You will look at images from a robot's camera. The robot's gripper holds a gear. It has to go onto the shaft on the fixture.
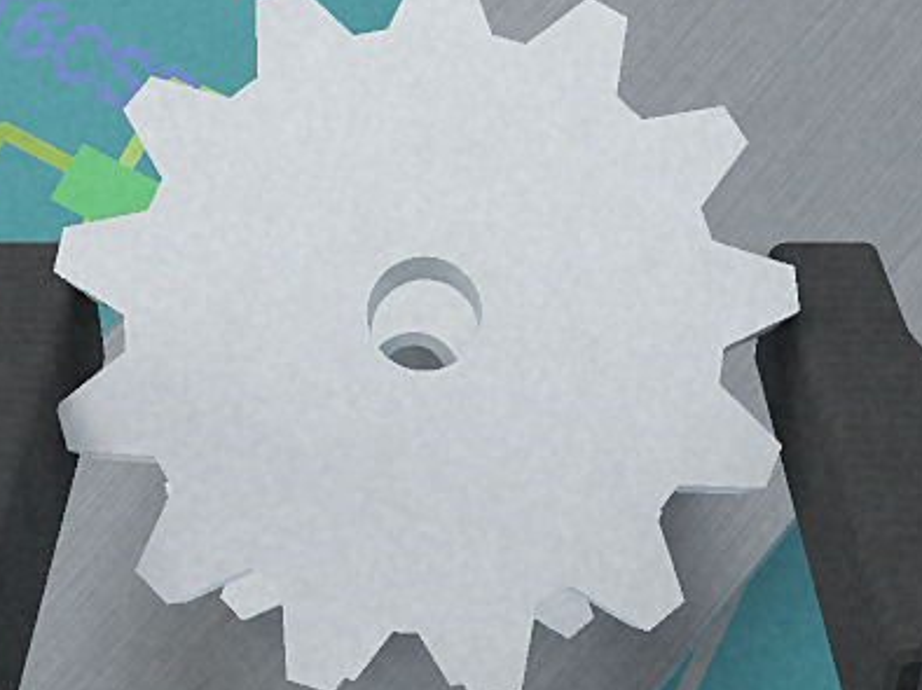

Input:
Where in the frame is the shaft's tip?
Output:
[413, 377]

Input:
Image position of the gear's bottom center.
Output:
[424, 332]

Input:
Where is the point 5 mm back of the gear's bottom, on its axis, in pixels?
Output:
[424, 322]

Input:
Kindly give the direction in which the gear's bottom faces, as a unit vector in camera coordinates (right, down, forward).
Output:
[0.00, 0.22, 0.97]

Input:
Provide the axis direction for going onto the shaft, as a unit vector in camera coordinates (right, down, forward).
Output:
[0.00, 0.22, 0.97]

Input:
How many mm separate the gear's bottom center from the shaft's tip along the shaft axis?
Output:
Unclear from nearly end-on: probably 0 to 10 mm. A side view would help.

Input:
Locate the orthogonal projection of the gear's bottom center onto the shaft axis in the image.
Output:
[412, 367]

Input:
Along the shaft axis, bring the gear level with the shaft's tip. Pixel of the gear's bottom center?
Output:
[425, 344]

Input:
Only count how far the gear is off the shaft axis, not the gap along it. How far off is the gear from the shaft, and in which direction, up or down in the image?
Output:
2.5 mm up

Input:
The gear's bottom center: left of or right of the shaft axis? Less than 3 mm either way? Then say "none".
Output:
none

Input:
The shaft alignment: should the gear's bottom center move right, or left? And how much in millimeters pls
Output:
0.8 mm left
